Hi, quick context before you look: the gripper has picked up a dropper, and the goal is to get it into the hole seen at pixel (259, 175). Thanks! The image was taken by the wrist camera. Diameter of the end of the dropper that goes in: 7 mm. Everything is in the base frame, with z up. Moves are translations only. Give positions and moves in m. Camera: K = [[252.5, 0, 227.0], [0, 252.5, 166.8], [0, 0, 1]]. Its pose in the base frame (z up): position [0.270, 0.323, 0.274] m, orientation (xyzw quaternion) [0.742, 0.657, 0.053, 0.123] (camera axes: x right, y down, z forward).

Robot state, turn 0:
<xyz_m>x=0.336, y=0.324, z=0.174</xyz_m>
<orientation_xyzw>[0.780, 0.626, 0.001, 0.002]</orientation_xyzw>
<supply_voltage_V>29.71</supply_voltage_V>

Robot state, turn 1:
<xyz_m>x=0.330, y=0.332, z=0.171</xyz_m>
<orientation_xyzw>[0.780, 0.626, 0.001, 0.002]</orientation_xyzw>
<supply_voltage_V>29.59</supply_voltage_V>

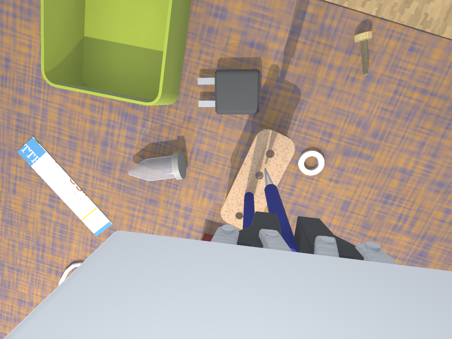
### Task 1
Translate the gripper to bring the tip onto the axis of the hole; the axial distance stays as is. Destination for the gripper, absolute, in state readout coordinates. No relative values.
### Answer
x=0.337, y=0.326, z=0.171

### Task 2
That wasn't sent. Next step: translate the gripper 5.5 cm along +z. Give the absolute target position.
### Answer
x=0.330, y=0.332, z=0.226
